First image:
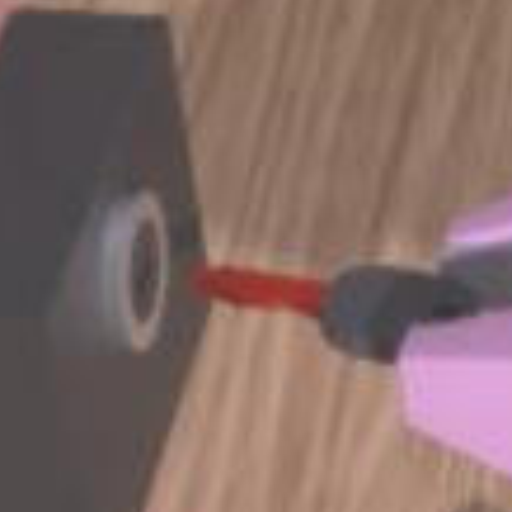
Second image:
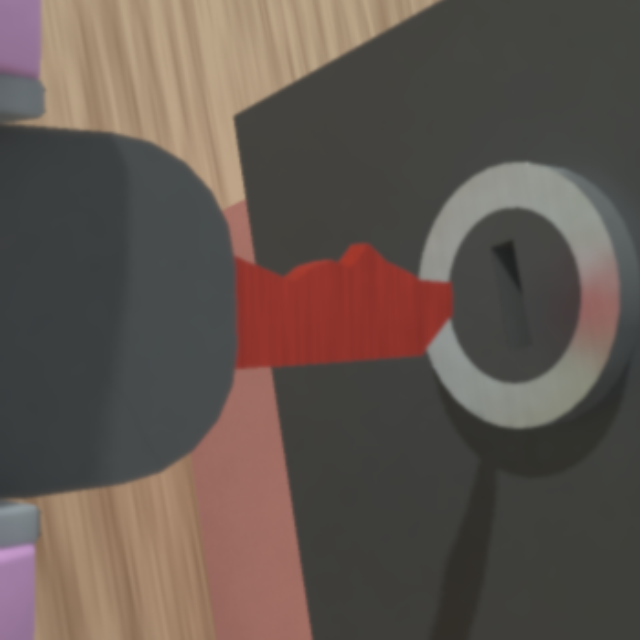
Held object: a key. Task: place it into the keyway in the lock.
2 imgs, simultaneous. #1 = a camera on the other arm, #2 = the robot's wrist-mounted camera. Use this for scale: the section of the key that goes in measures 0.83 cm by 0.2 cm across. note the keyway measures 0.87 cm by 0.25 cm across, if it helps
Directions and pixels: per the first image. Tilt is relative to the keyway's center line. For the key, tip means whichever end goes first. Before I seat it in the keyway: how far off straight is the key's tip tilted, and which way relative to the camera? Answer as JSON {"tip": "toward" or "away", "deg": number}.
{"tip": "toward", "deg": 4}
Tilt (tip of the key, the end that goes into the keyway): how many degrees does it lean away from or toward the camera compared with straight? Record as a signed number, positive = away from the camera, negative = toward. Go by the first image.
-4°
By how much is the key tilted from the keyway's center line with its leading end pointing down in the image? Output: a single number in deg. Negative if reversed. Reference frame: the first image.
-5
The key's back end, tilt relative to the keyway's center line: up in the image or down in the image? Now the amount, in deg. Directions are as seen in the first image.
5° down
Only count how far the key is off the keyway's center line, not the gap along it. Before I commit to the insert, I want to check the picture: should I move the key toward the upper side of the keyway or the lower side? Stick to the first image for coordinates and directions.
Move it toward the upper side in the picture.
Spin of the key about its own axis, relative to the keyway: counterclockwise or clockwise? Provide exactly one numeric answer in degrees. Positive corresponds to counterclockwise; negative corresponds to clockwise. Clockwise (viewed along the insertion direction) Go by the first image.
-13
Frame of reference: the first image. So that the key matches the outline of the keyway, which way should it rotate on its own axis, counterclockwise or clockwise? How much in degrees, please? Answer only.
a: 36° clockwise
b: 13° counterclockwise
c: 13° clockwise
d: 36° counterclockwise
b
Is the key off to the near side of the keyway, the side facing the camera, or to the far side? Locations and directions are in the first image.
far
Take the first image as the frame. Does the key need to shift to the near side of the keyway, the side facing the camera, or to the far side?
near
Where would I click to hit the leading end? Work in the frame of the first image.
(193, 281)
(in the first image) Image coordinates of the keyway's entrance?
(144, 272)
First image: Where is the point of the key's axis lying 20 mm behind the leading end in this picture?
(338, 305)
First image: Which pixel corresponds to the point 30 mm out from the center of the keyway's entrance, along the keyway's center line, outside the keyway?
(362, 287)
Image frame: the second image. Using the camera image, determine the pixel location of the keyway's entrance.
(511, 295)
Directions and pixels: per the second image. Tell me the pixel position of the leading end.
(443, 298)
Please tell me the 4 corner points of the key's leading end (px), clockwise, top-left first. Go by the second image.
(435, 282), (451, 282), (452, 314), (435, 314)
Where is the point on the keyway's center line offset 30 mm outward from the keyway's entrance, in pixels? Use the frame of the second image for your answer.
(178, 294)
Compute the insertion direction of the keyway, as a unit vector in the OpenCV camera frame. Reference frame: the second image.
[0.60, -0.01, 0.80]
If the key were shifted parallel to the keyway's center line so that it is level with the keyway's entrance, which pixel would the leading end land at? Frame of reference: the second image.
(501, 298)
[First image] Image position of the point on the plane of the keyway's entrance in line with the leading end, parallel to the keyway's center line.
(146, 278)
